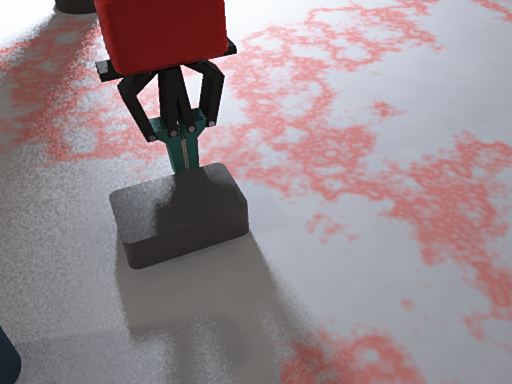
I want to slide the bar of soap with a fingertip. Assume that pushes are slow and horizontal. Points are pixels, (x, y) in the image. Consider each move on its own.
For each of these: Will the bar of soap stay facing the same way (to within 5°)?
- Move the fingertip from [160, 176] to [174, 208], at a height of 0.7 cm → Yes.
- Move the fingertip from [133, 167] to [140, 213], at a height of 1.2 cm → No.
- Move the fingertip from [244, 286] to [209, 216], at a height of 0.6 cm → No.
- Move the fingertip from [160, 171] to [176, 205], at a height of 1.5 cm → Yes.
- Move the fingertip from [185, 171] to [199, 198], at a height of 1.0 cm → No.
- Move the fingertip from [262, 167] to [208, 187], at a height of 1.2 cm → No.
